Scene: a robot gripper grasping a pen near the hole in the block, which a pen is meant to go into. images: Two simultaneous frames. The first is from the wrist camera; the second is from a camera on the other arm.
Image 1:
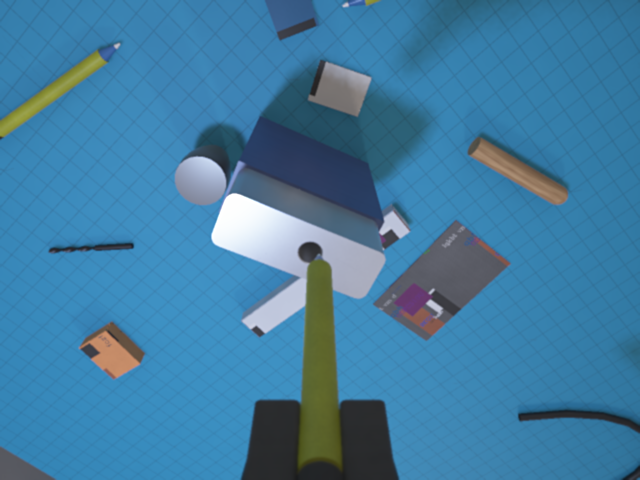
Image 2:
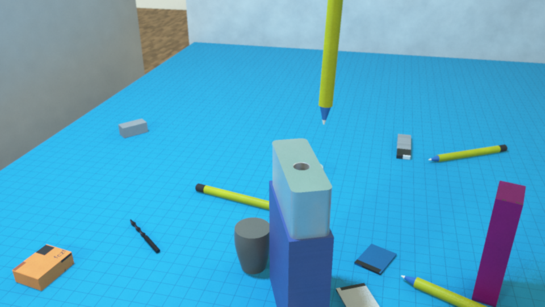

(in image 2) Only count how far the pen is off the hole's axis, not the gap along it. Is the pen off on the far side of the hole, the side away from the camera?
Yes
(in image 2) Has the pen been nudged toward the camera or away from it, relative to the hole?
Away from it
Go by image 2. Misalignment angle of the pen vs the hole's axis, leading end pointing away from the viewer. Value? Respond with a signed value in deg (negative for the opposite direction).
-2
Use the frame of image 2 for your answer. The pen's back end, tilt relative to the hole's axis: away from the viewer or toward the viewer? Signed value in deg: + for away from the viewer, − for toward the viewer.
+2
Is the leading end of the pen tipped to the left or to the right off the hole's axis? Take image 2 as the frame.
Left
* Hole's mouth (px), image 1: [310, 252]
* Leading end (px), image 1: [319, 255]
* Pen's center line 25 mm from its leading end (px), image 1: [319, 288]
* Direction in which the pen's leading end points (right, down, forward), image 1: [0.00, -0.40, 0.92]
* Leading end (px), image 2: [323, 124]
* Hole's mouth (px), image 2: [301, 166]
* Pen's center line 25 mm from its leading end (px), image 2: [327, 84]
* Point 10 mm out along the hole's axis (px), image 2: [301, 151]
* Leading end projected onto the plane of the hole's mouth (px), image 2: [321, 163]
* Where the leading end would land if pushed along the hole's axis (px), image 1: [319, 224]
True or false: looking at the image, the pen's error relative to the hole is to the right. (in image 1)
True
